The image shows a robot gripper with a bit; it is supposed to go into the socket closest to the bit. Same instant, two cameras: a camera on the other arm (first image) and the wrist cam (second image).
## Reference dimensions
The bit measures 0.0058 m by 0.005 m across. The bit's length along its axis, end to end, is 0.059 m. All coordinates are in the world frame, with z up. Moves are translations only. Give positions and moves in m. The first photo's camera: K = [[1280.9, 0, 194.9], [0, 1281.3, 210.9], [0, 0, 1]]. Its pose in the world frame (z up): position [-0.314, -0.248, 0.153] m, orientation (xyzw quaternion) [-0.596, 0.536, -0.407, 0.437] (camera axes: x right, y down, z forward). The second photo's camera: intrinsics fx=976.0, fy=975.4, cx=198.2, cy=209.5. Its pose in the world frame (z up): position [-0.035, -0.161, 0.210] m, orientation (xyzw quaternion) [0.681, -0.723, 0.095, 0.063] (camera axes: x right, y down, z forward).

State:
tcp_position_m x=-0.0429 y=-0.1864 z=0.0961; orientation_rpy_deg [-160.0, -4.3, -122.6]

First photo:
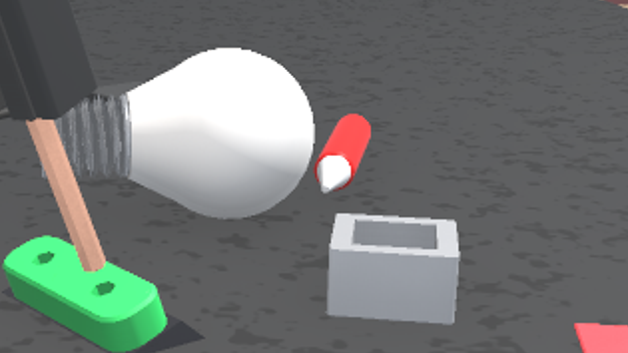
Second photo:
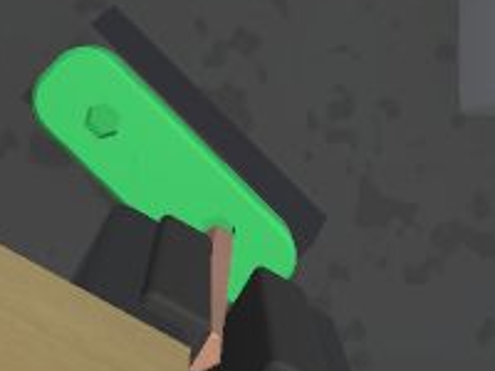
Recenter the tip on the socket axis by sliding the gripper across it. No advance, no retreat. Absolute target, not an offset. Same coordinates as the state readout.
x=-0.0429 y=-0.1864 z=0.0961
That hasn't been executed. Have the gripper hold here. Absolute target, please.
x=-0.0429 y=-0.1864 z=0.0961
